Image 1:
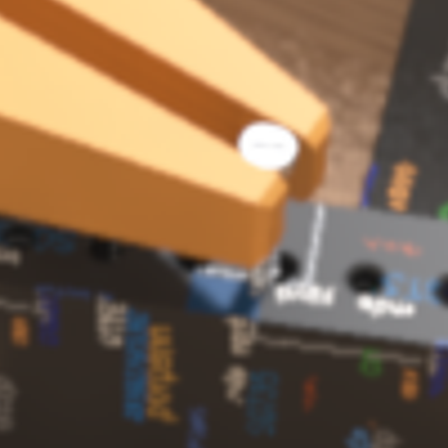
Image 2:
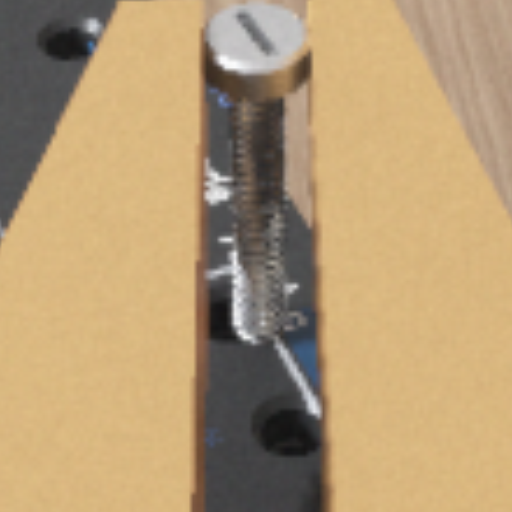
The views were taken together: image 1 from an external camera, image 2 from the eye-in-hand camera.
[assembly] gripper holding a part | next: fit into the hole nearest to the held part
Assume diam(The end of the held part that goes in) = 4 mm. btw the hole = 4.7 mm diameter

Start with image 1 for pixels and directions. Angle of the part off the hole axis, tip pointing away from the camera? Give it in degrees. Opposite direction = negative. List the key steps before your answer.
If it were straight, the part would be seen about 38° from end-on
It's seen about 38° from end-on
Its tail end leans 38 - 38 = 0°
Answer: 0
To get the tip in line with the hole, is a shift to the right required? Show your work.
Tip at (260, 274), hole at (278, 267)
Gap along the axis ≈ 0.1 mm
Pushed straight in, it lands at (260, 274)
Its miss has a component of 17.8 px to the left
Scale that way ≈ 7.19 px/mm
Offset = 17.8 / 7.19 = 2.5 mm
Answer: yes
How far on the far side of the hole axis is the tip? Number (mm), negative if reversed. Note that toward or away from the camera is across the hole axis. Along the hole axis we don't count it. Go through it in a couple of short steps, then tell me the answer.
Image 1: tip at (260, 274), hole at (278, 267)
Image 2: tip at (261, 326), hole at (229, 313)
Let g be the gap along the axis, d the offset away from image 1's camera, and s the offset to the right in image 1
s ≈ -2.5 mm
In image 1 it looks -1.0 mm out along the axis: 0.61 g + 0.79 d = -1.0
In image 2 it looks -1.0 mm out along the axis: 0.71 g - 0.31 d + 0.63 s = -1.0
Solving: g = 0.2 mm, d = -1.4 mm
Answer: -1.4
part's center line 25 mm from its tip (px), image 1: (267, 158)
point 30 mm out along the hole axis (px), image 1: (287, 128)
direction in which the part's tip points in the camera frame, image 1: [-0.03, 0.48, 0.88]
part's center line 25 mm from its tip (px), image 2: (256, 64)
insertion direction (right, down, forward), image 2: [0.04, 0.82, 0.57]
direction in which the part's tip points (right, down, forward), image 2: [0.04, 0.82, 0.57]
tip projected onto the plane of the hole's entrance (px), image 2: (261, 327)
